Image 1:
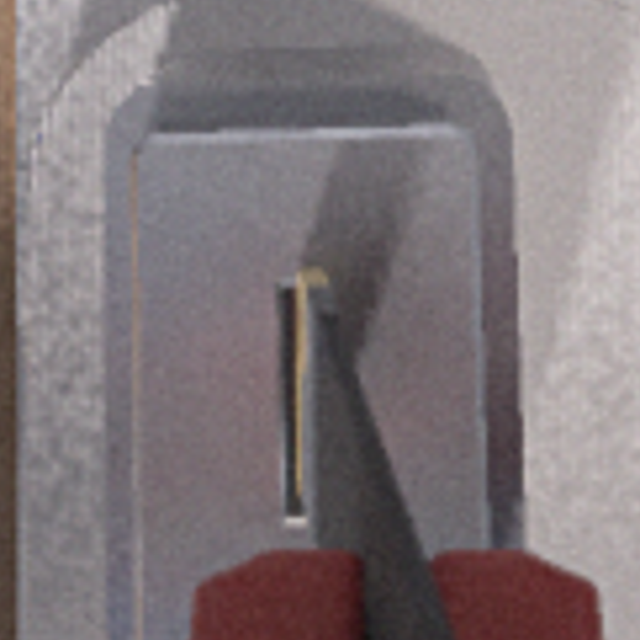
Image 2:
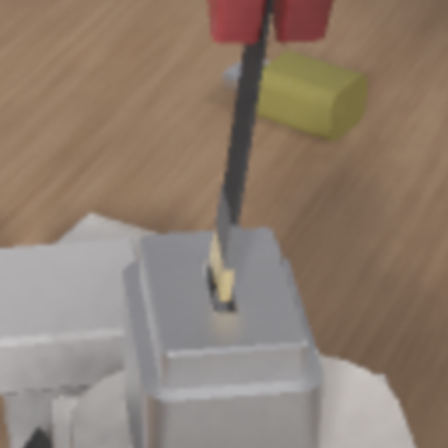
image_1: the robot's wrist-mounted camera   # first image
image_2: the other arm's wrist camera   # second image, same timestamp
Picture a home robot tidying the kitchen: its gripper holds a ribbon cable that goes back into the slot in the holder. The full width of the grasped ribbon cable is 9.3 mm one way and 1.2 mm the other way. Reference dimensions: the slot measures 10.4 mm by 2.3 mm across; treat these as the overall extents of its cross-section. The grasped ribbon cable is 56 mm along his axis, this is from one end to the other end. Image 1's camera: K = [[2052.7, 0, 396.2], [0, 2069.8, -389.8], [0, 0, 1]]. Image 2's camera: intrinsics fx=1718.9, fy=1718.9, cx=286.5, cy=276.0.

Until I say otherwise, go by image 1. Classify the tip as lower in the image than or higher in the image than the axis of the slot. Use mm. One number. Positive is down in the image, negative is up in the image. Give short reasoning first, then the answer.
Tip at [309, 371], slot at [308, 402]
Gap along the axis ≈ 0.2 mm
Pushed straight in, it lands at [310, 370]
Its miss has a component of 32.1 px up in the image
Scale that way ≈ 22.16 px/mm
Offset = 32.1 / 22.16 = 1.4 mm
Answer: -1.4

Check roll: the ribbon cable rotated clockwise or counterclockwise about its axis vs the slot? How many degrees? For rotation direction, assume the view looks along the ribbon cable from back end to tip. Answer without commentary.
2° clockwise

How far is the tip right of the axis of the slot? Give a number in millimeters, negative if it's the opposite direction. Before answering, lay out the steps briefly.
Tip at [309, 371], slot at [308, 402]
Gap along the axis ≈ 0.2 mm
Pushed straight in, it lands at [310, 370]
Its miss has a component of 1.5 px right
Scale that way ≈ 21.14 px/mm
Offset = 1.5 / 21.14 = 0.1 mm
Answer: 0.1
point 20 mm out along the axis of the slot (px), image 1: [285, 537]
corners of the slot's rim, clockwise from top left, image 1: [282, 287], [329, 286], [334, 518], [286, 519]
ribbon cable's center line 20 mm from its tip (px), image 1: [344, 496]
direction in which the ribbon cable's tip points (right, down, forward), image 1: [-0.11, 0.13, 0.99]
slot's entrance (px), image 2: [220, 286]
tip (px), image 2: [219, 277]
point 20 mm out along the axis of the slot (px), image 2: [224, 135]
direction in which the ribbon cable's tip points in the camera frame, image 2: [-0.15, 0.83, 0.53]
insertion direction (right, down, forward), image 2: [-0.04, 0.83, 0.55]
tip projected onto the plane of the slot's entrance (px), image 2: [219, 279]

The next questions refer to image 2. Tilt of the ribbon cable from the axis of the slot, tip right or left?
left
